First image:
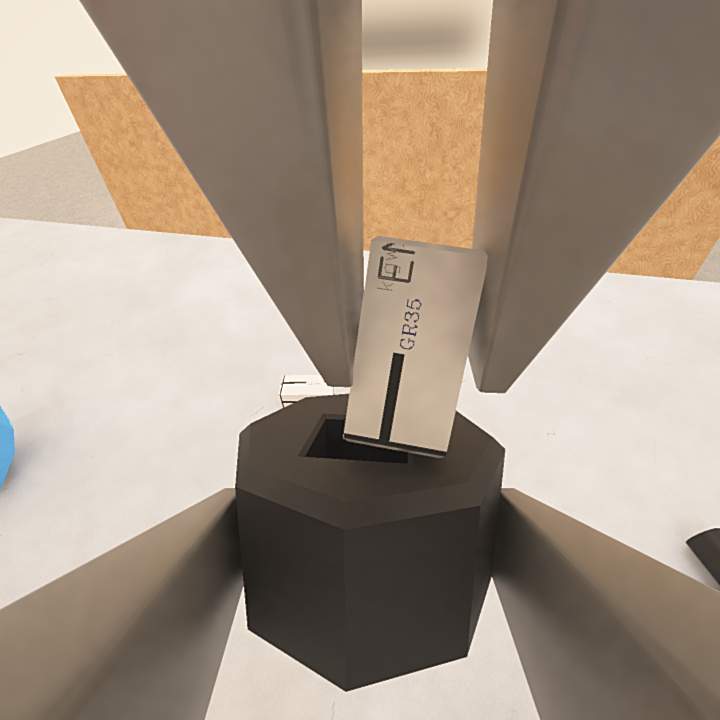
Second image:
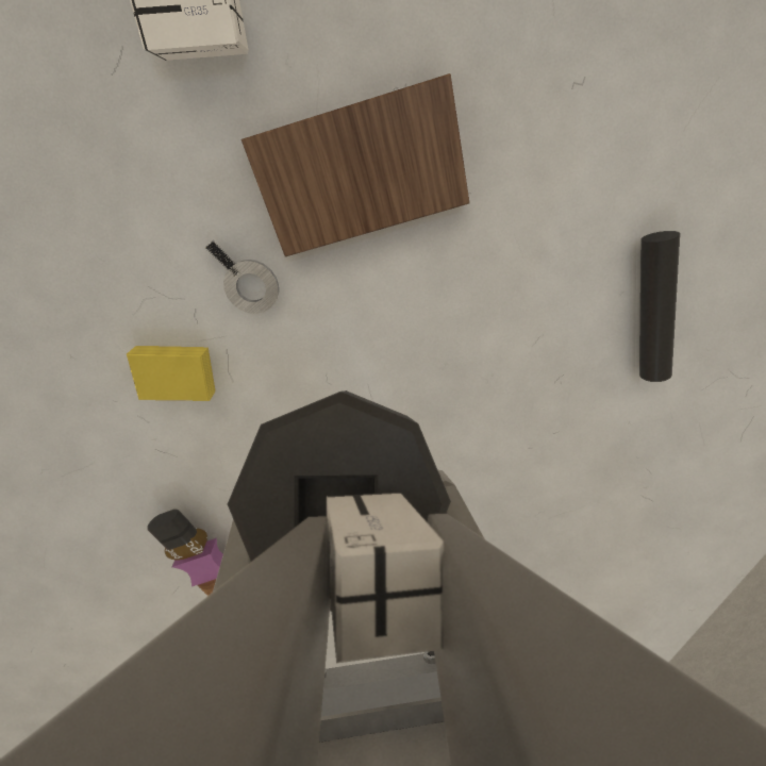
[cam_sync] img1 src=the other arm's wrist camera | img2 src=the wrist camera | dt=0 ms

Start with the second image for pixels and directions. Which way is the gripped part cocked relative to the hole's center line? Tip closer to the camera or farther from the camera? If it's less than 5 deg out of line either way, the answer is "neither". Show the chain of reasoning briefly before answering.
Tip at (363, 530)
20 mm back along its center line: (380, 574)
If it were straight, that would be at (362, 576)
The difference has a component of 3.4 px closer to the camera
At about 6.65 px/mm, that's 3.4 / 6.65 = 0.5 mm
Its back end leans asin(0.5 / 20) = 1° that way, so its tip points farther from the camera
Final answer: neither
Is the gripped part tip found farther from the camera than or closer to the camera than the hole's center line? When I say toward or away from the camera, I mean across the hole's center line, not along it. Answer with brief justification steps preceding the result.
The second image: tip at (363, 530), hole at (336, 517)
The first image: tip at (394, 430), hole at (361, 435)
Let g be the gap along the axis, d the offset away from the second image's camera, and s the offset to the right in the second image
s ≈ 5.8 mm
In the second image it looks 1.2 mm out along the axis: 0.31 g + 0.95 d - 0.1 s = 1.2
In the first image it looks 0.7 mm out along the axis: 0.91 g - 0.41 d - 0.11 s = 0.7
Solving: g = 2.0 mm, d = 1.2 mm
Final answer: farther
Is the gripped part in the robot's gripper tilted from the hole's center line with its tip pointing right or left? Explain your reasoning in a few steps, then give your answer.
Tip at (363, 530)
20 mm back along its center line: (380, 574)
If it were straight, that would be at (362, 576)
The difference has a component of 17.9 px right
At about 6.59 px/mm, that's 17.9 / 6.59 = 2.7 mm
Its back end leans asin(2.7 / 20) = 8° that way, so its tip points left
Final answer: left
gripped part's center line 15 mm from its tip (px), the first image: (410, 339)
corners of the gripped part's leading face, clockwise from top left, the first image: (359, 408), (433, 421), (439, 458), (348, 441)
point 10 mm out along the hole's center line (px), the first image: (361, 378)
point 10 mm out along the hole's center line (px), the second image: (332, 534)
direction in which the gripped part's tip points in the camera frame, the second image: [-0.18, 0.02, 0.98]
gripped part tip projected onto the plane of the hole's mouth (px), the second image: (363, 526)
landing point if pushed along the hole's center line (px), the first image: (394, 442)
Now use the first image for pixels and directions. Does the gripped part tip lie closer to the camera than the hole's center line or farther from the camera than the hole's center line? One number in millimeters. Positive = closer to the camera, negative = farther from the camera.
2.4
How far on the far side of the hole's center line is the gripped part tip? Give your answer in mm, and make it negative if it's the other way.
-2.4
